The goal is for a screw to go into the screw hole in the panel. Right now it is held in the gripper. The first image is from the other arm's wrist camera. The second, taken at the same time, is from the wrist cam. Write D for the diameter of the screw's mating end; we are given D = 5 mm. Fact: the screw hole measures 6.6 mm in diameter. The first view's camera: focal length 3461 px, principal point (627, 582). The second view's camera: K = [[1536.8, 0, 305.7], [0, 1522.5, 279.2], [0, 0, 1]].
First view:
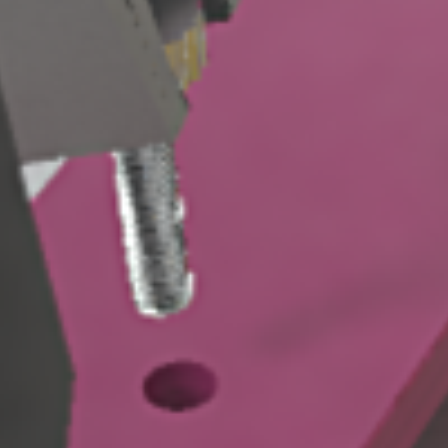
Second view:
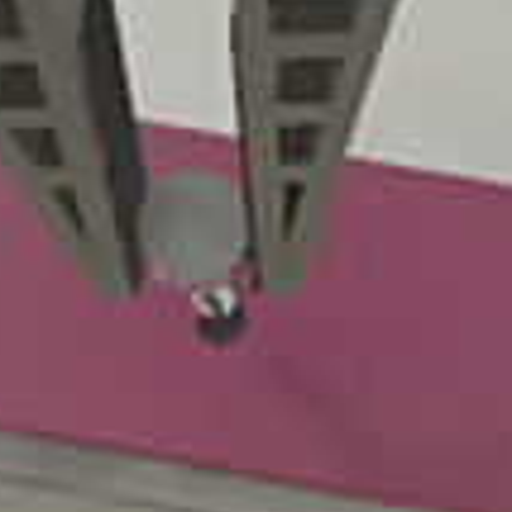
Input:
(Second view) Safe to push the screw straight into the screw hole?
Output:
Not yet. Shift the screw 0.6 mm toward the bottom of the picture. Then slide it straight in.
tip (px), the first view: (163, 298)
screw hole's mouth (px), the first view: (180, 386)
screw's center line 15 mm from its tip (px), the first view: (145, 158)
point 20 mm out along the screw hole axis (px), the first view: (158, 205)
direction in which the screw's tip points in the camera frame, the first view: [0.00, 0.71, 0.71]
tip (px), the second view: (215, 297)
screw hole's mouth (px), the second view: (220, 320)
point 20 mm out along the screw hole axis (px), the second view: (208, 280)
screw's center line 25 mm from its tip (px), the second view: (197, 238)
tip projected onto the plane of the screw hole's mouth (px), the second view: (220, 316)
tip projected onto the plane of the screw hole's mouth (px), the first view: (173, 385)
